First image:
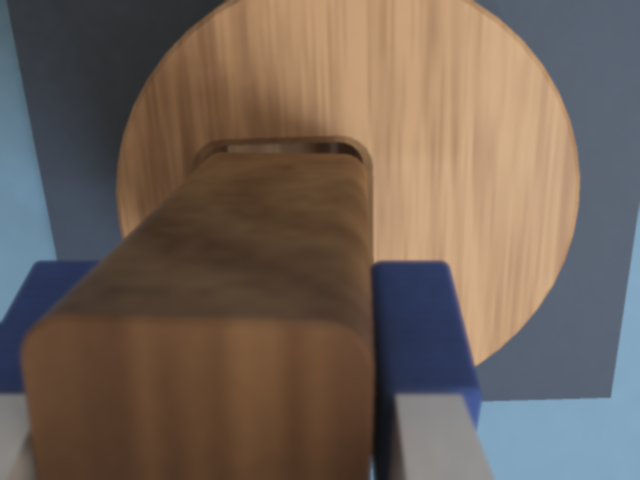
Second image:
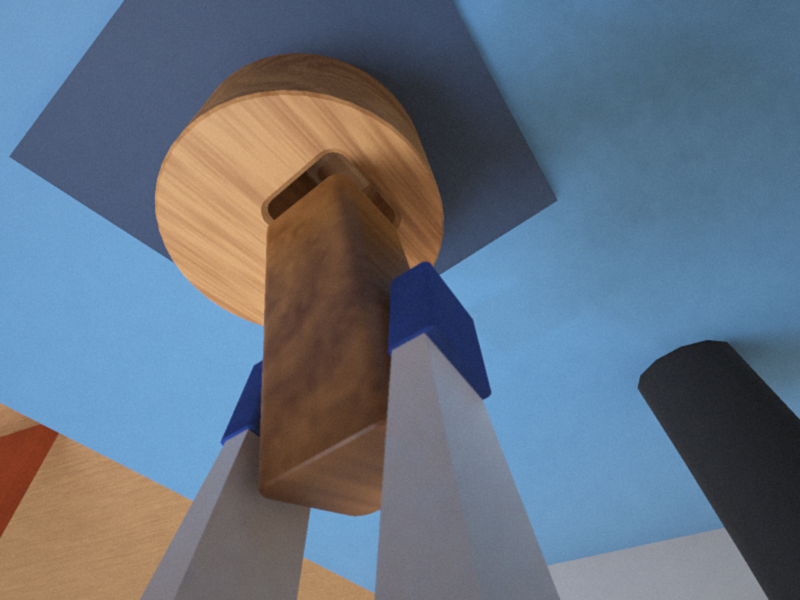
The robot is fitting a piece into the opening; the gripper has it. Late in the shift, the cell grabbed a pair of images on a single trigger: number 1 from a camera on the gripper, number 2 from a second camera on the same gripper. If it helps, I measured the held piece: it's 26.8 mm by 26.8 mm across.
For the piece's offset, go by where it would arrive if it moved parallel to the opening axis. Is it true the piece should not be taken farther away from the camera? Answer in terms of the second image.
Yes

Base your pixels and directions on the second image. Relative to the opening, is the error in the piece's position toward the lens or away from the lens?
Away from the lens

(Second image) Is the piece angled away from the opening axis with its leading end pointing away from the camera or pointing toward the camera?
toward

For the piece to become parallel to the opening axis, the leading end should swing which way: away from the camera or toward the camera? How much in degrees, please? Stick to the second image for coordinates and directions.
2.2° away

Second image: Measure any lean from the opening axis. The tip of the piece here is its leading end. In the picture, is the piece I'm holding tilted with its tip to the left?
Yes

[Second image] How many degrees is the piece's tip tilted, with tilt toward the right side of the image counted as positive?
-6.2°

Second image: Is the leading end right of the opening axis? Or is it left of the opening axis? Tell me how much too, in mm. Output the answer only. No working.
1 mm right

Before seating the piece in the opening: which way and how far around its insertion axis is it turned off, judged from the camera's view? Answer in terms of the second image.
clockwise 2.0°

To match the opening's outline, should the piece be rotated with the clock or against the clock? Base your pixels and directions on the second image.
against
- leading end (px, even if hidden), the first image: (284, 233)
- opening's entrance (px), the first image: (285, 223)
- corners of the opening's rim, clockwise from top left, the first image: (198, 149), (363, 143), (365, 291), (213, 296)
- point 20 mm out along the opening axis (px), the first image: (279, 273)
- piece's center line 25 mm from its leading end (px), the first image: (265, 288)
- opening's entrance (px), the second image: (333, 216)
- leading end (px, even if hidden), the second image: (334, 232)
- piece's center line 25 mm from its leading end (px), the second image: (345, 297)
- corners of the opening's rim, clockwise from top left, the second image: (260, 211), (335, 147), (401, 221), (331, 271)
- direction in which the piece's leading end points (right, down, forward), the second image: [-0.21, -0.70, 0.68]
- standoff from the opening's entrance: 7 mm
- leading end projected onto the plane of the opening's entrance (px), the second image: (334, 219)
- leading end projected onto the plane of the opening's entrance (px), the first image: (286, 218)
